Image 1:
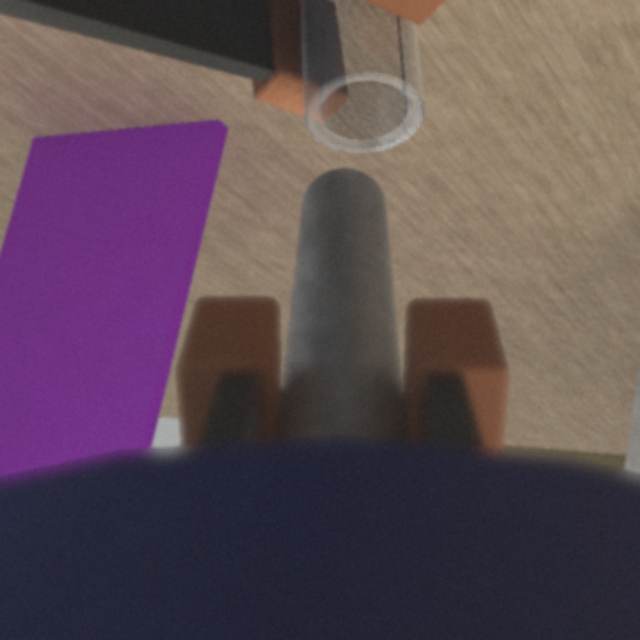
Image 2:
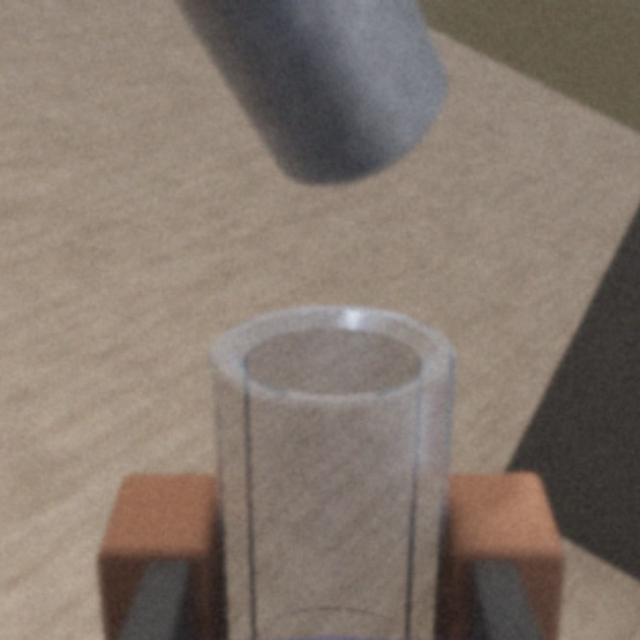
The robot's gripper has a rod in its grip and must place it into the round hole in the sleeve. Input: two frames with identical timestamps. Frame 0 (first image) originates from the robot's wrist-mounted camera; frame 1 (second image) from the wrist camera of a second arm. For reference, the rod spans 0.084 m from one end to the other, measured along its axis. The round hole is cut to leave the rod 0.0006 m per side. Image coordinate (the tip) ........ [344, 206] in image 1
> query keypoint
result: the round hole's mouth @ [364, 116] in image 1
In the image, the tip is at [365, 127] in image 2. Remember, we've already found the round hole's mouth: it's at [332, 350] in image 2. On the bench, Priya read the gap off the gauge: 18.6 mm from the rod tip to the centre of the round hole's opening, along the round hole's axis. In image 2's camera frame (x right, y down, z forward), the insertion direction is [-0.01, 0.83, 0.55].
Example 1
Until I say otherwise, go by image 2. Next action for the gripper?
Tilt the rod's rear end 25.4° right and 23.6° farther from the camera, pivoting on its tip. Move the rod 2 mm left and 4 mm farther from the camera. Then guide it straight in.
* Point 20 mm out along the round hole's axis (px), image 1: [371, 213]
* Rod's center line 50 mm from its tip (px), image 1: [342, 347]
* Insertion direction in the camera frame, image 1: [-0.04, -0.88, 0.47]
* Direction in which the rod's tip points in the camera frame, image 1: [0.02, -0.47, 0.88]
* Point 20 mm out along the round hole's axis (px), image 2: [334, 94]
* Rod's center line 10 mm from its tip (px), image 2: [303, 11]
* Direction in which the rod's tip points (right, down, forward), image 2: [0.43, 0.50, 0.76]
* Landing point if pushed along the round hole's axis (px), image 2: [360, 368]
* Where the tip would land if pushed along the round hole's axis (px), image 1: [339, 116]
